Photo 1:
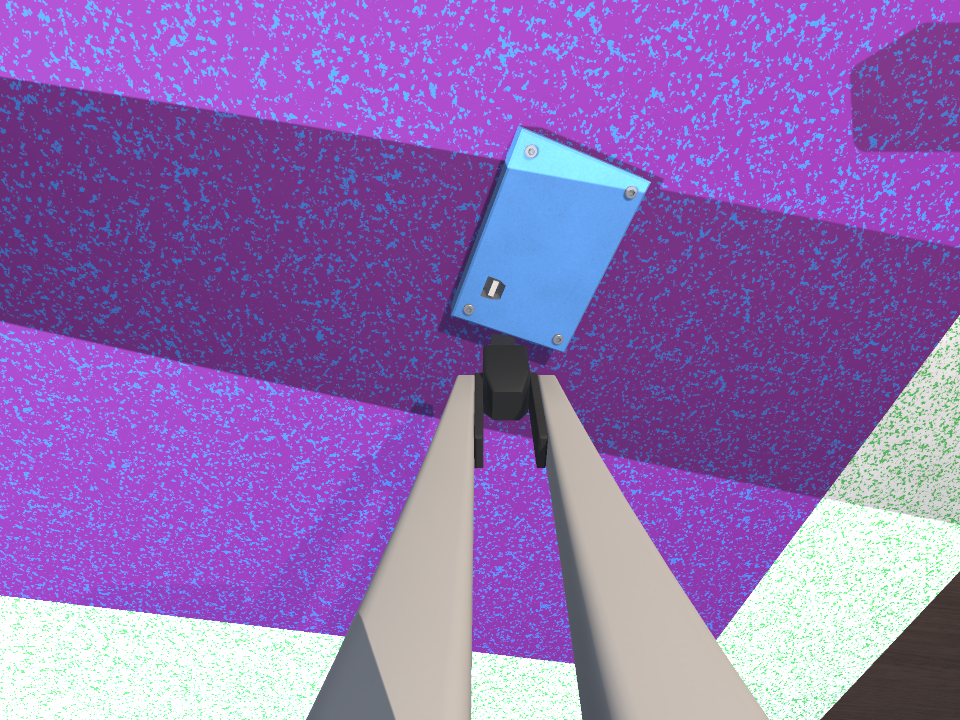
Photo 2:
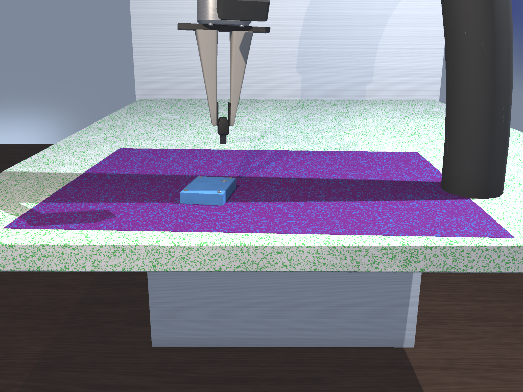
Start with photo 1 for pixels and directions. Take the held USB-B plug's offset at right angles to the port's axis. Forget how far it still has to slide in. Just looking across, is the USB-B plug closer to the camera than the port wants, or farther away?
farther away
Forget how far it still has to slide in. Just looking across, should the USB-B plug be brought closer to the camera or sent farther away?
closer
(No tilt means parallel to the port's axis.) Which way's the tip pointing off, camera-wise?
Toward the camera.
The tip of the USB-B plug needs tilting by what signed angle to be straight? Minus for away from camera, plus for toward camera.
-2°
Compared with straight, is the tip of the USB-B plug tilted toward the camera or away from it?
The tip is tilted 2° toward the camera.
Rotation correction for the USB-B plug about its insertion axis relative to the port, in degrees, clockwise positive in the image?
+21
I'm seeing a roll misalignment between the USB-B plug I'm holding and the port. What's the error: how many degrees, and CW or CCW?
21° CCW
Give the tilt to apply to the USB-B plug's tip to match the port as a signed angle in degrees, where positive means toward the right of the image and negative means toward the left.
-2°
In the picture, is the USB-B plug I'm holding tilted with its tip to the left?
No
